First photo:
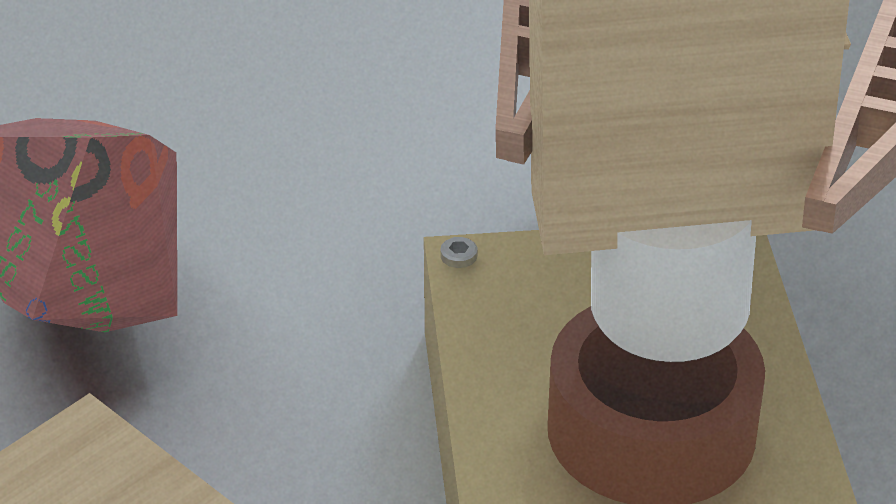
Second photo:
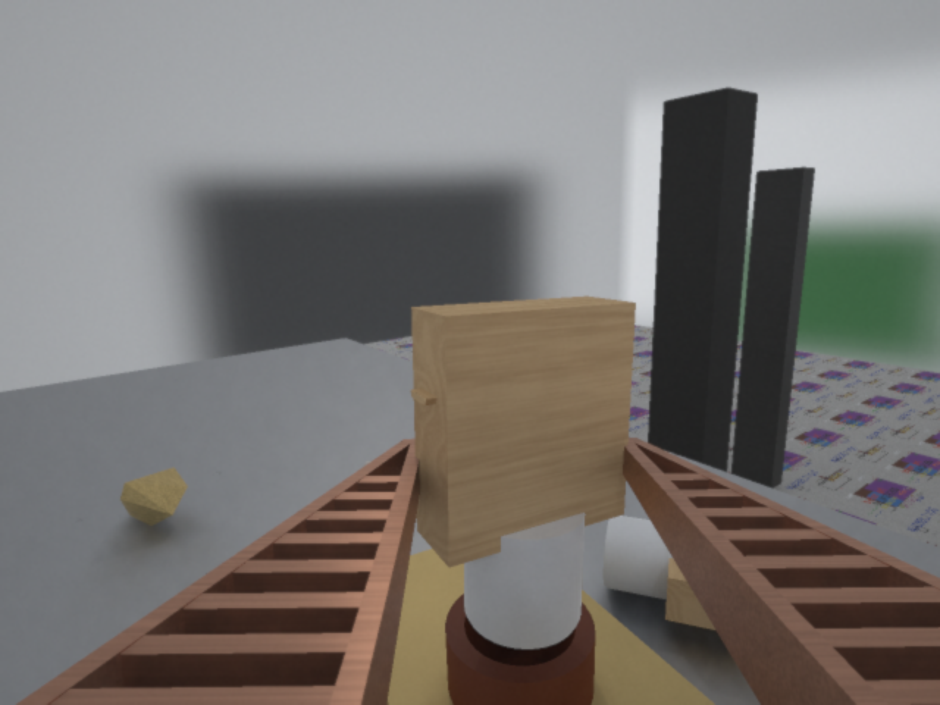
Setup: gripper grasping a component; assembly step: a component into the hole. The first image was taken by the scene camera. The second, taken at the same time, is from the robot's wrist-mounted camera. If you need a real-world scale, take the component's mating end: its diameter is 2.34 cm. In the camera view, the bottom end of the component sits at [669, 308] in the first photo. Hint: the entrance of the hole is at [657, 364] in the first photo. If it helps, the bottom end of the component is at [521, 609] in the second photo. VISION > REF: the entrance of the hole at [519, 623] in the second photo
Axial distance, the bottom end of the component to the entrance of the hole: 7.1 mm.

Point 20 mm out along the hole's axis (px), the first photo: [667, 262]
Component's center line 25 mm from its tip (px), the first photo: [676, 178]
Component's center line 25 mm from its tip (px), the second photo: [523, 494]
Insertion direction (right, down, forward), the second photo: [0.03, 0.97, 0.23]
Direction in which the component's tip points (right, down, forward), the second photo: [0.00, 0.98, 0.20]
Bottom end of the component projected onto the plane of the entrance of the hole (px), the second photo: [522, 639]
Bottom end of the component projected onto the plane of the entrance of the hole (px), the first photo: [666, 343]
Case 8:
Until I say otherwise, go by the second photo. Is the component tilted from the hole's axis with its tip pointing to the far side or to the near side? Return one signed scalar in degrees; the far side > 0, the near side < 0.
-2
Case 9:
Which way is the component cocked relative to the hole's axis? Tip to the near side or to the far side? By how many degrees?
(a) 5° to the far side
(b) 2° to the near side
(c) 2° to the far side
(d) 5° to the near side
b
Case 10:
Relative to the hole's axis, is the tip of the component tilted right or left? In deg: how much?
1° left
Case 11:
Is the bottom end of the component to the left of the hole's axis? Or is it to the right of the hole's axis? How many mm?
1 mm right
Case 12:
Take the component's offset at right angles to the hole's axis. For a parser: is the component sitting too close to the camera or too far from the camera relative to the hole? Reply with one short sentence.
It is too close to the camera.
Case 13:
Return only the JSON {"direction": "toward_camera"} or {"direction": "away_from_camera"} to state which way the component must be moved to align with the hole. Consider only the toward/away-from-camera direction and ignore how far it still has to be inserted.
{"direction": "away_from_camera"}
